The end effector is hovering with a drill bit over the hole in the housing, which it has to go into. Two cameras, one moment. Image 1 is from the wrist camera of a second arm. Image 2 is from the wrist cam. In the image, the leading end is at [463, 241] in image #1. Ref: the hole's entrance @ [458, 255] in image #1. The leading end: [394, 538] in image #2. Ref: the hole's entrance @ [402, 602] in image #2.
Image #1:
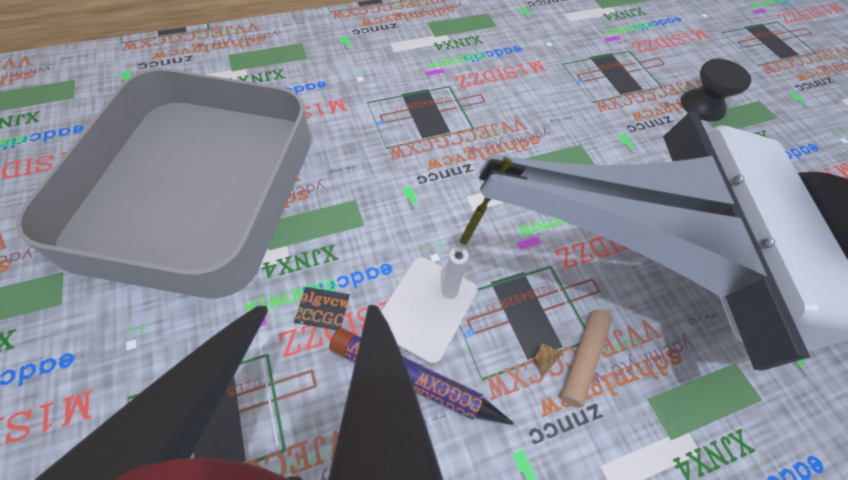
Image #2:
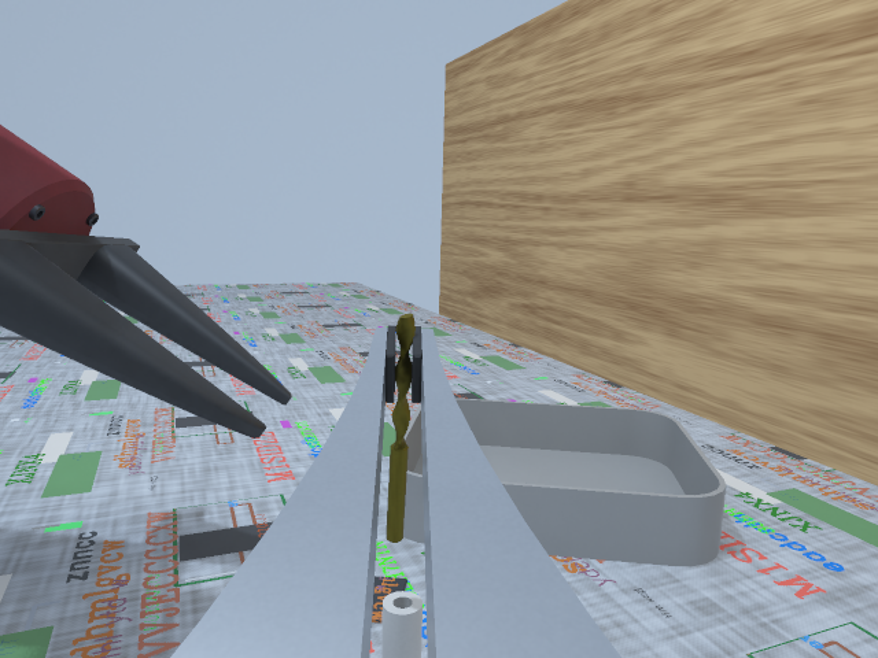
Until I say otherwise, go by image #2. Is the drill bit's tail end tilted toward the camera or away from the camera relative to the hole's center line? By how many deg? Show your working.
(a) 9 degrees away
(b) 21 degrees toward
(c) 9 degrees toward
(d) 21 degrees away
If it were straight, the drill bit would be seen about 62° from end-on
It's seen about 53° from end-on
Its tail end leans 62 - 53 = 9° toward the camera, so its leading end points away from the camera
Answer: c
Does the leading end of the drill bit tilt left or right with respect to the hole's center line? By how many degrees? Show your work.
Leading end at [394, 538]
50 mm back along its center line: [404, 351]
If it were straight, that would be at [397, 340]
The difference has a component of 7.2 px right
At about 4.38 px/mm, that's 7.2 / 4.38 = 1.6 mm
Its tail end leans asin(1.6 / 50) = 2° that way, so its leading end points left
Answer: Left, 2 degrees
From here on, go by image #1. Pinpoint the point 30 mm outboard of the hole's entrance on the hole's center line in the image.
[466, 223]
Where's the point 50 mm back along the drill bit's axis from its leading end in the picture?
[500, 174]
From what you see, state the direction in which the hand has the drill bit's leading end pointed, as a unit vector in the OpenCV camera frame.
[-0.22, 0.54, 0.81]
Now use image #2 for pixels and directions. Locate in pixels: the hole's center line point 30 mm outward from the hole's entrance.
[404, 490]
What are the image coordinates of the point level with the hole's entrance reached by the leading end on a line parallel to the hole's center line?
[393, 602]
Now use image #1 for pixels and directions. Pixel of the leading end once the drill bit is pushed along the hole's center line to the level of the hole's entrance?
[458, 259]
